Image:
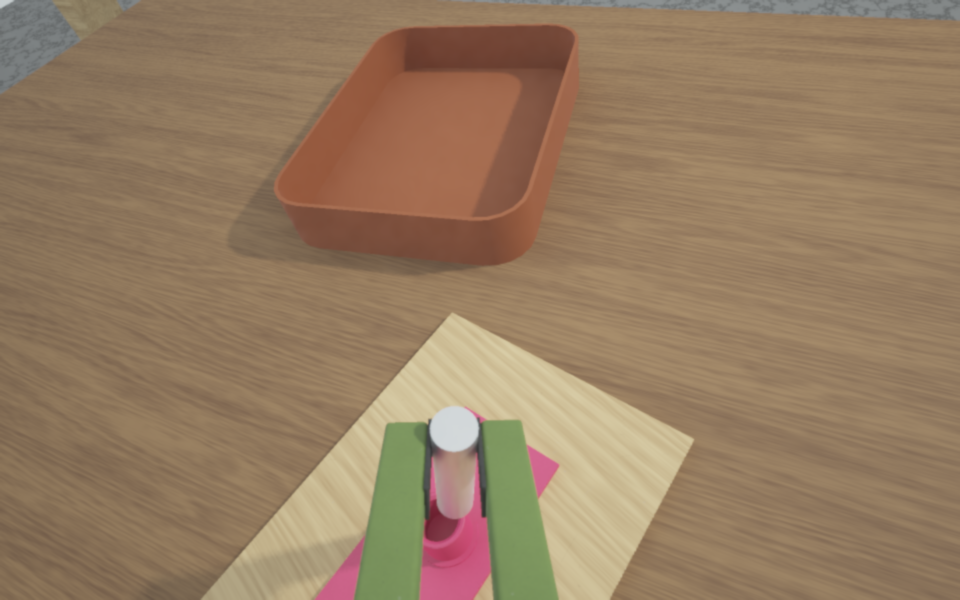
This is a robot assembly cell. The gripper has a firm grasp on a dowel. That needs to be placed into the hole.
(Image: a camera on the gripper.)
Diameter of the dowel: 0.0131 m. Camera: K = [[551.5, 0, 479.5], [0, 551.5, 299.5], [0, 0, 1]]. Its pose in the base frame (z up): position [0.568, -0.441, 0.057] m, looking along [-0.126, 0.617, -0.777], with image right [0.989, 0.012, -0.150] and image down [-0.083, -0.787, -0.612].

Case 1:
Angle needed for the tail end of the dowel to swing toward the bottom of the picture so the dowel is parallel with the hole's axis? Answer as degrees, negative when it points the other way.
-1
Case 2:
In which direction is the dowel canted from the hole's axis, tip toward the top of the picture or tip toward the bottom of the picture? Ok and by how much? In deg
1 degree up
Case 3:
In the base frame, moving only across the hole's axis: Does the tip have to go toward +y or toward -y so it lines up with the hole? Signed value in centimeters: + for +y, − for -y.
-0.24
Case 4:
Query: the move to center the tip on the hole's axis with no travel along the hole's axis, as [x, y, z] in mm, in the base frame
[-9.3, -2.4, 0.0]
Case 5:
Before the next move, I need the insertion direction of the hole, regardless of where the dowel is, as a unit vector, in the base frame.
[0.00, 0.00, -1.00]
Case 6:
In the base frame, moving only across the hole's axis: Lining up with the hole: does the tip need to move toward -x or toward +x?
-x
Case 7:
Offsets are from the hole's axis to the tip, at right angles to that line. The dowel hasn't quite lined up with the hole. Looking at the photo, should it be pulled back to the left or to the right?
It should be pulled back to the left.
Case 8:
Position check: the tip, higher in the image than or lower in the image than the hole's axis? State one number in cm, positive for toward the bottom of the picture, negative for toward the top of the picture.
-0.23
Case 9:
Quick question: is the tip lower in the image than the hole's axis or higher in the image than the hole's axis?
higher
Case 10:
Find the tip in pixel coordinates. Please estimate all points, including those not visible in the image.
[455, 500]
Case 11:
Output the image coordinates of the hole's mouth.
[437, 518]
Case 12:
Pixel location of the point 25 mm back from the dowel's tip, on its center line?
[454, 476]
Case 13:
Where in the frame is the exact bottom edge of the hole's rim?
[436, 540]
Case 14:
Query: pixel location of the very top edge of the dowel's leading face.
[455, 482]
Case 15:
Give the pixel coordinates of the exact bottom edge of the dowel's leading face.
[454, 518]
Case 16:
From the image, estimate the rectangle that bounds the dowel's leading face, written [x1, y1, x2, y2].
[437, 482, 473, 518]
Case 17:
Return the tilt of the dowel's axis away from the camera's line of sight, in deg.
17
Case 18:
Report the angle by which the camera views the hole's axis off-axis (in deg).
21
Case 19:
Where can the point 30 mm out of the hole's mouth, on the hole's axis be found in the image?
[418, 491]
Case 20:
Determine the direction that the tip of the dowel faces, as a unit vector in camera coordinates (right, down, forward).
[-0.03, 0.60, 0.80]
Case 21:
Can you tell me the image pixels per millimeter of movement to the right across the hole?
2.6
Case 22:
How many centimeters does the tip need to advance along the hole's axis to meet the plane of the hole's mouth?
1.30 cm
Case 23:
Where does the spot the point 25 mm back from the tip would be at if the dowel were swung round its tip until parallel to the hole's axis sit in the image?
[441, 475]
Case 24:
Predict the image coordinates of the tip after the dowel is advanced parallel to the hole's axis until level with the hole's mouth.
[461, 511]
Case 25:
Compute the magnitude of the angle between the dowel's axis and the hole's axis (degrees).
11
